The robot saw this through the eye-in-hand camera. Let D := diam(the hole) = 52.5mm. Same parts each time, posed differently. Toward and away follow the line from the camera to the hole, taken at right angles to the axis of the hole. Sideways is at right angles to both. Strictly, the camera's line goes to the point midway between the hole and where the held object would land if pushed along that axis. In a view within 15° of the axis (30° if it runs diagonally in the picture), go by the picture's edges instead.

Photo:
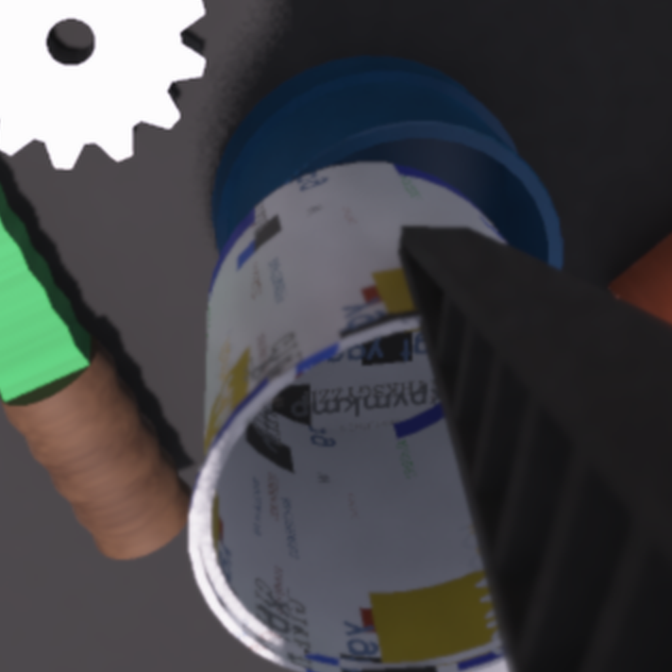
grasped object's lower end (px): (360, 306)
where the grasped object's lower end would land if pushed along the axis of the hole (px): (351, 285)

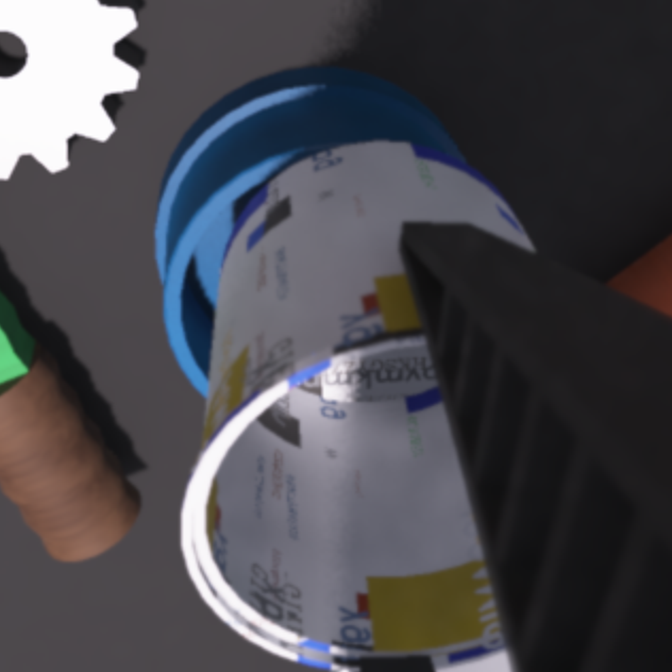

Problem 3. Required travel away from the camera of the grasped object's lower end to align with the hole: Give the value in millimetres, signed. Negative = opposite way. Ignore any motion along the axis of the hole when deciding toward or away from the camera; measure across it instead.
4.2
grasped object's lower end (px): (374, 282)
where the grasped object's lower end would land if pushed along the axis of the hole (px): (371, 273)

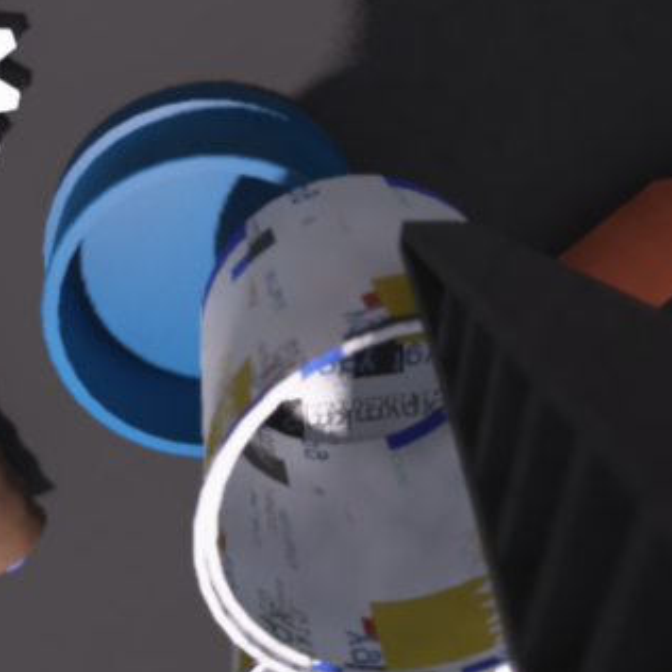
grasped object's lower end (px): (352, 319)
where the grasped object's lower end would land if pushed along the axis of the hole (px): (348, 308)

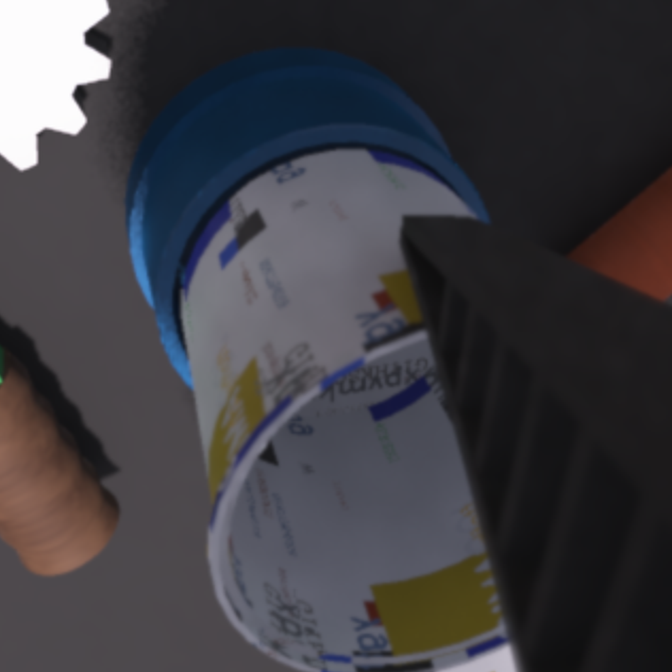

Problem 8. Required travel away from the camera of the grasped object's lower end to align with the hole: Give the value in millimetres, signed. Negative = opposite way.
0.1
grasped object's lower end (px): (335, 293)
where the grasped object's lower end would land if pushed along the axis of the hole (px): (333, 289)

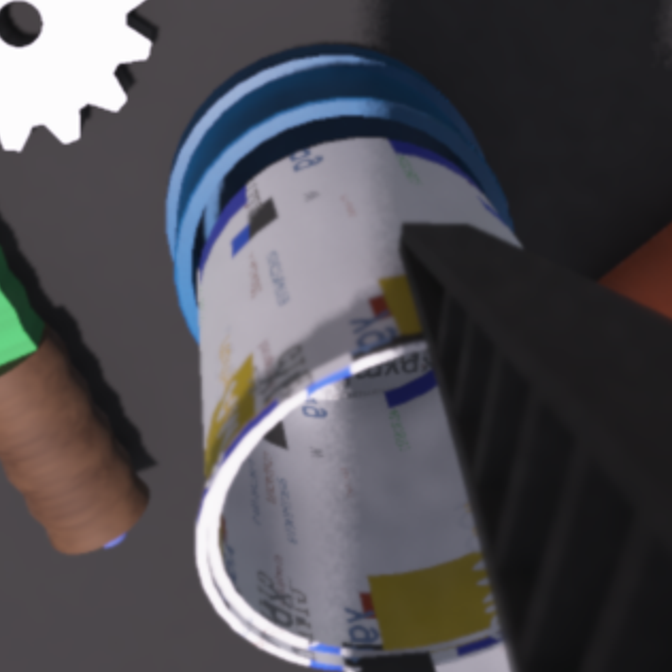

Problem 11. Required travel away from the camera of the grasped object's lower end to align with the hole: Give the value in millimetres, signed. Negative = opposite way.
0.3
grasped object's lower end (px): (352, 279)
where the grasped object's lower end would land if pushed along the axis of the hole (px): (348, 265)

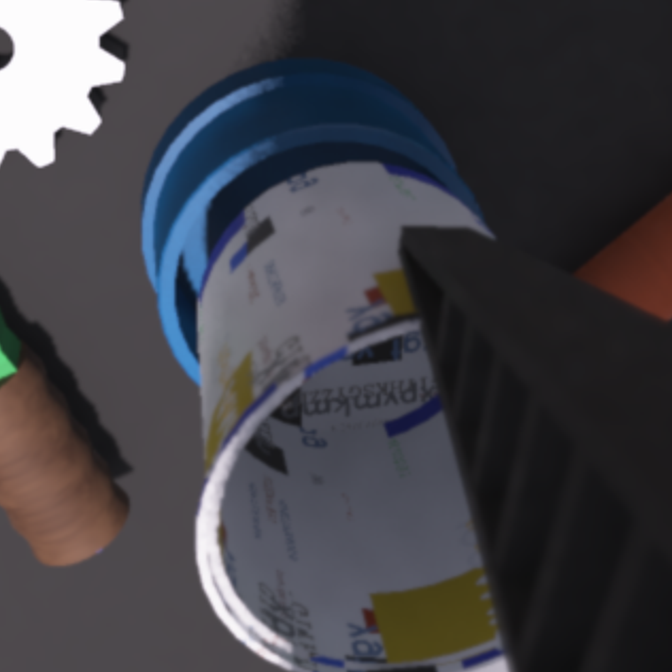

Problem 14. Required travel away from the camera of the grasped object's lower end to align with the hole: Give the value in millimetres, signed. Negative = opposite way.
-1.2
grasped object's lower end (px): (350, 306)
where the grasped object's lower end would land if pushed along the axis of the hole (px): (342, 289)

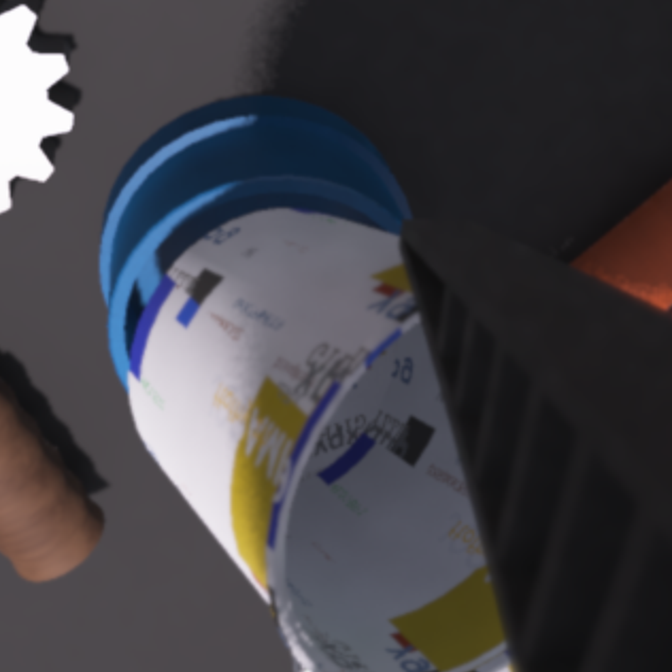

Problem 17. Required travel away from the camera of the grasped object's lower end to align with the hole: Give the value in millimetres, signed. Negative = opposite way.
2.0
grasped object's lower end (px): (273, 359)
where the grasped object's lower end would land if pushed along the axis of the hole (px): (265, 321)

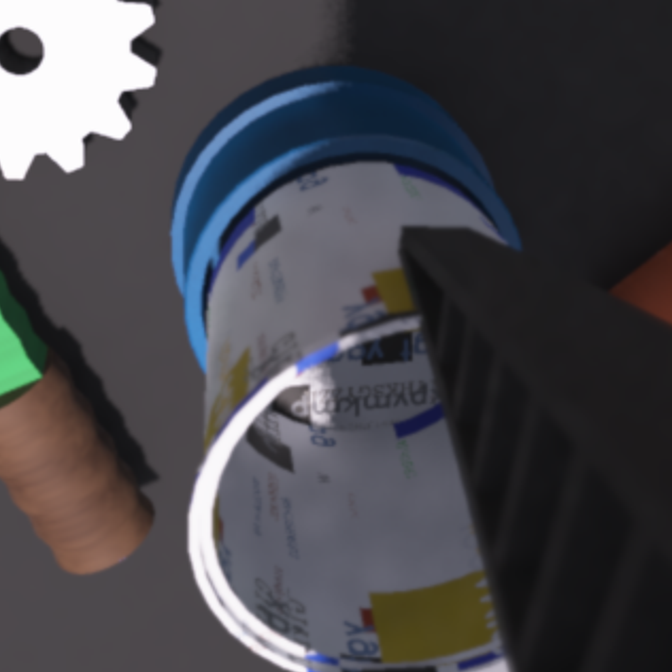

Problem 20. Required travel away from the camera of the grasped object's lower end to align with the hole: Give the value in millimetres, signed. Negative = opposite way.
0.0
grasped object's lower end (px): (360, 306)
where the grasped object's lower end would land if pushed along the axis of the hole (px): (359, 301)
